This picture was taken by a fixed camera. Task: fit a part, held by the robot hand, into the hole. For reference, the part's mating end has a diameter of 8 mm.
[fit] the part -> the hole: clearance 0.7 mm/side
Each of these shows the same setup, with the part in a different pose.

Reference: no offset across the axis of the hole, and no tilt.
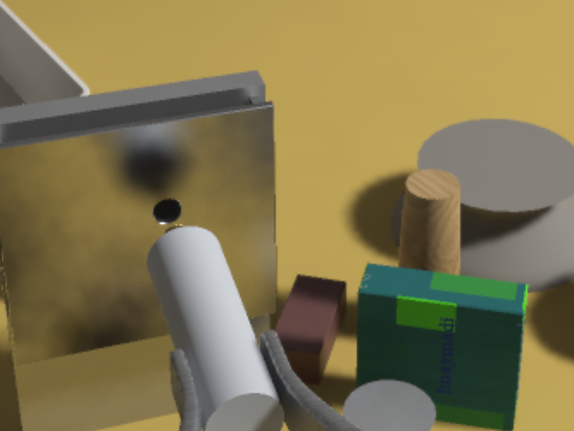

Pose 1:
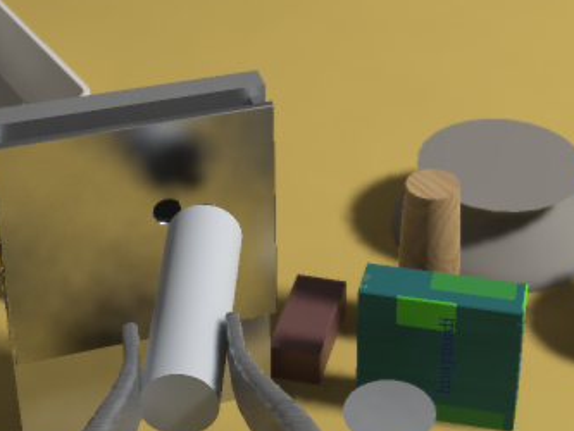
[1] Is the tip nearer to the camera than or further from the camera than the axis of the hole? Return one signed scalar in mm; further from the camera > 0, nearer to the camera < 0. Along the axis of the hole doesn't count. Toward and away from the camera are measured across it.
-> 0
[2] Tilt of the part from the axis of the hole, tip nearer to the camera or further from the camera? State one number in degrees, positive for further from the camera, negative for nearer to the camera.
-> 5
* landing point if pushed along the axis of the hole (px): [201, 196]
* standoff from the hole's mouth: 9 mm

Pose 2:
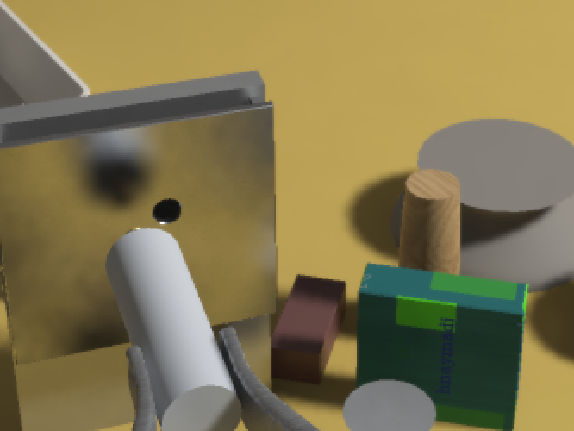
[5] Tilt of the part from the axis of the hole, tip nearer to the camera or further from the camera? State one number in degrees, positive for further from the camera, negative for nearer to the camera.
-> 2
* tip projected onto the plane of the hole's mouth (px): [129, 219]
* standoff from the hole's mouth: 11 mm

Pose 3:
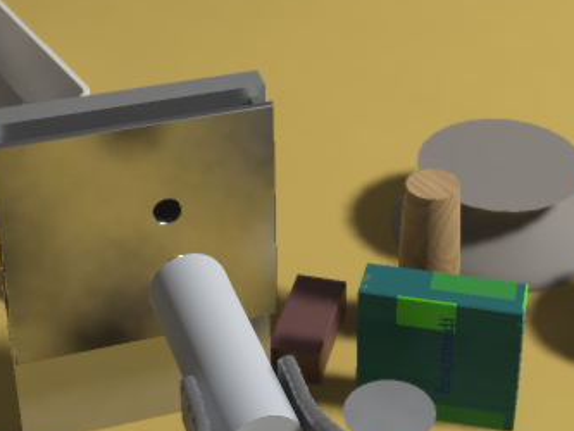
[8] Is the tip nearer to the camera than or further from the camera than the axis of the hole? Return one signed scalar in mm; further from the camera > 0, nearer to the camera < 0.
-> -6
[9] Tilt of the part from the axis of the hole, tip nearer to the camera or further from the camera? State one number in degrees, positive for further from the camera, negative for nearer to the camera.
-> 4
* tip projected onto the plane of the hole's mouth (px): [154, 199]
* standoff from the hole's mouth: 37 mm

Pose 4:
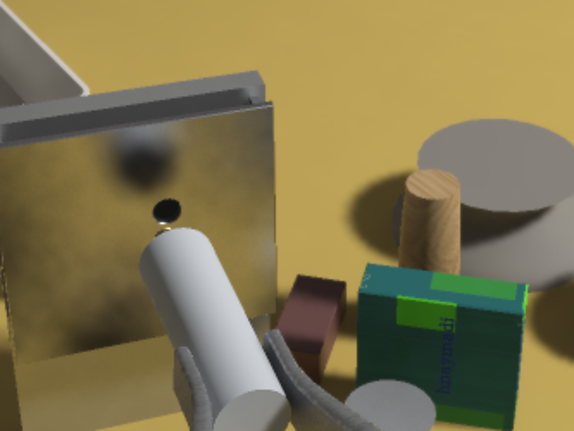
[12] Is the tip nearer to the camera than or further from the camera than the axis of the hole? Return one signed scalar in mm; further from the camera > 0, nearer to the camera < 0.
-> -1
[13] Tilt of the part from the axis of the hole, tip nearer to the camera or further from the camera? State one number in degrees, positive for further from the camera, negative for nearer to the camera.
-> 0
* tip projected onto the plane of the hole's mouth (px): [156, 211]
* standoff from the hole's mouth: 15 mm

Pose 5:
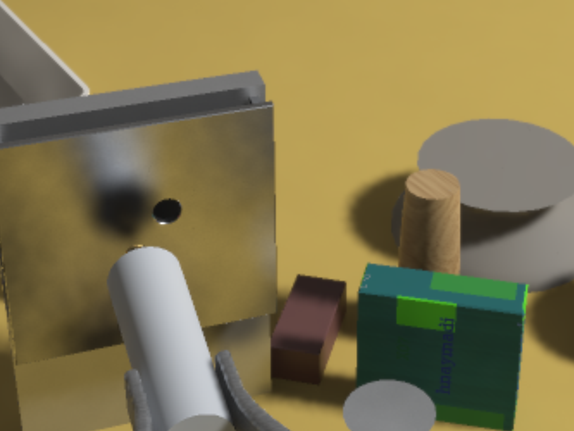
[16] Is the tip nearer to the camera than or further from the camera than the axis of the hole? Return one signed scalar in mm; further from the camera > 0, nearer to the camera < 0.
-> 7
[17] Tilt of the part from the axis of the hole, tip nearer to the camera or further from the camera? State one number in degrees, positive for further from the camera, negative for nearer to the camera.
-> 0
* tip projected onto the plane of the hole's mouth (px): [133, 242]
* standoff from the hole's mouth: 7 mm

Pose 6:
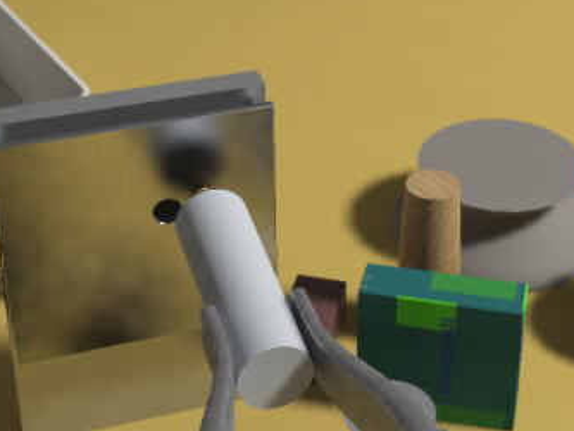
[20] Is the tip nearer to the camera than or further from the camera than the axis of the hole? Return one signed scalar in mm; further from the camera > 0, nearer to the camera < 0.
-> -2
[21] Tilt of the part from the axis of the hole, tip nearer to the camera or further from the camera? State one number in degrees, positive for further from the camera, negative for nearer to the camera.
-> 0
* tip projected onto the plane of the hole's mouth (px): [200, 192]
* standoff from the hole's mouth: 4 mm

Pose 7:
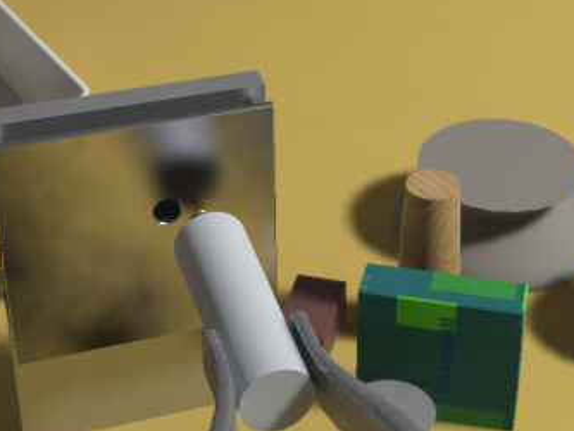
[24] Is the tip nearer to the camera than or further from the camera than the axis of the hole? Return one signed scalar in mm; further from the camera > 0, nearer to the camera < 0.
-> 4
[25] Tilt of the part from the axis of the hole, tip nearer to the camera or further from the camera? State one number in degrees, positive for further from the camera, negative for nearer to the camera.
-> 0
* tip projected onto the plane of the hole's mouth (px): [196, 211]
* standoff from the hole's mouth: 5 mm
